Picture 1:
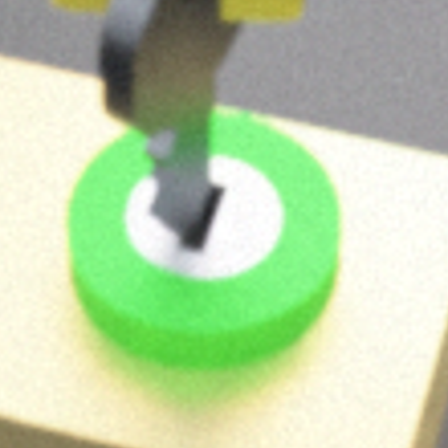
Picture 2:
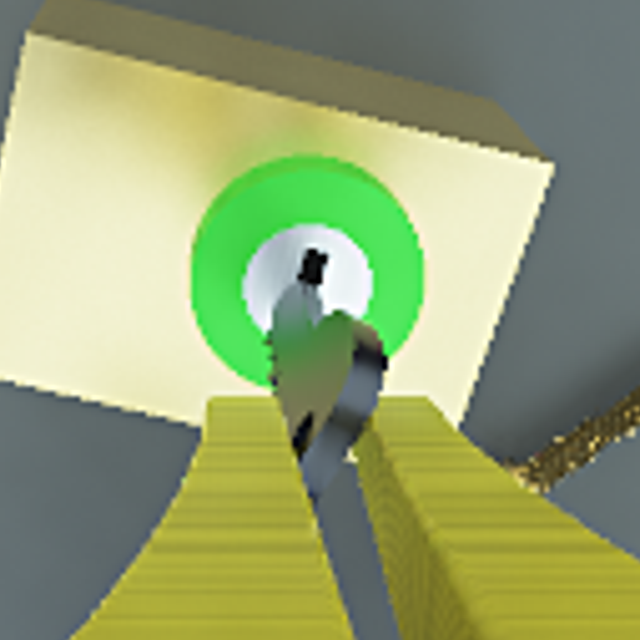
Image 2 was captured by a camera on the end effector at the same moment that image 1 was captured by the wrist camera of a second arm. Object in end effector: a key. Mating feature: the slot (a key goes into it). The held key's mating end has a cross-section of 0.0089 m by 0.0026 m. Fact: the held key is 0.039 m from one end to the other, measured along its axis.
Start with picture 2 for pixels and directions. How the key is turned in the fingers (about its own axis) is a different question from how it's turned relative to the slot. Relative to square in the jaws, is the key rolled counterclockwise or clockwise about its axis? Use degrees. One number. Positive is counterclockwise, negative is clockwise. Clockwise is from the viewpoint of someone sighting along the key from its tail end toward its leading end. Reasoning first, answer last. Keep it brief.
Across its leading end, its midline runs from (276, 301) to (295, 312)
Square in the fingers, that would run from (275, 306) to (297, 306)
So it's rolled about 29° clockwise
=> -29

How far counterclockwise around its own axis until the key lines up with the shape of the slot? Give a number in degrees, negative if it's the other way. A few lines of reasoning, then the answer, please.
Across its leading end, its midline runs from (276, 301) to (295, 312)
Matched to the slot, that would run from (275, 304) to (297, 309)
So it's rolled about 15° clockwise
=> 15

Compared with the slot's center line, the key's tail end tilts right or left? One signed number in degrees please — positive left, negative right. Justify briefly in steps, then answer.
Leading end at (286, 306)
30 mm back along its center line: (313, 415)
If it were straight, that would be at (306, 416)
The difference has a component of 6.2 px right
At about 10.27 px/mm, that's 6.2 / 10.27 = 0.6 mm
Its tail end leans asin(0.6 / 30) = 1° that way, so its leading end points left
=> -1

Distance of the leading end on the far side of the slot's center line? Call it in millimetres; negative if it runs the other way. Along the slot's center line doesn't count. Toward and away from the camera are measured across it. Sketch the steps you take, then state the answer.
Picture 2: leading end at (286, 306), slot at (307, 286)
Picture 1: leading end at (177, 223), slot at (204, 216)
Let g be the gap along the axis, d the offset away from picture 2's camera, and s the offset to the right in picture 2
s ≈ -2.9 mm
In picture 2 it looks 1.7 mm out along the axis: 0.35 g + 0.94 d + 0.02 s = 1.7
In picture 1 it looks -0.7 mm out along the axis: 0.62 g - 0.78 d + 0.13 s = -0.7
Solving: g = 1.2 mm, d = 1.4 mm
=> 1.4
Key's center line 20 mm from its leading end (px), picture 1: (177, 89)
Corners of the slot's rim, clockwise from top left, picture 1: (203, 178), (231, 184), (204, 255), (176, 248)
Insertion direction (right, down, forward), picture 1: [0.01, 0.65, 0.76]
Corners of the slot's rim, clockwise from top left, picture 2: (306, 247), (330, 253), (308, 325), (284, 319)
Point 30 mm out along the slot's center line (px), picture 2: (332, 391)
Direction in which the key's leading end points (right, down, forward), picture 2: [0.01, -0.40, 0.92]
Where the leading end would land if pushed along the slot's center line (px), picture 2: (285, 303)
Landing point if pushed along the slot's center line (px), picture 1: (177, 231)
